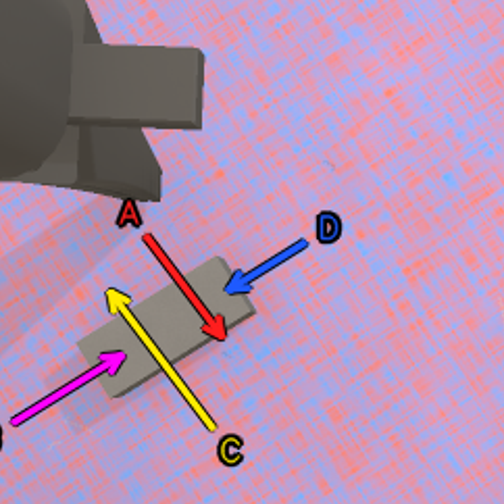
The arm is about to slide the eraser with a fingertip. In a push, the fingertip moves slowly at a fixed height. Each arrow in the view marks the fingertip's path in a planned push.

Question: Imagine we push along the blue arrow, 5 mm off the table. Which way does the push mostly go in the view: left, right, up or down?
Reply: left

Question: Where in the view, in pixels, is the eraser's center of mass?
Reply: (168, 327)

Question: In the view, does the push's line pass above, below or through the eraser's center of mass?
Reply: Through it

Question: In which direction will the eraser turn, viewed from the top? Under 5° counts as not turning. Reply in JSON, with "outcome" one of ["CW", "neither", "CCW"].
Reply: {"outcome": "neither"}
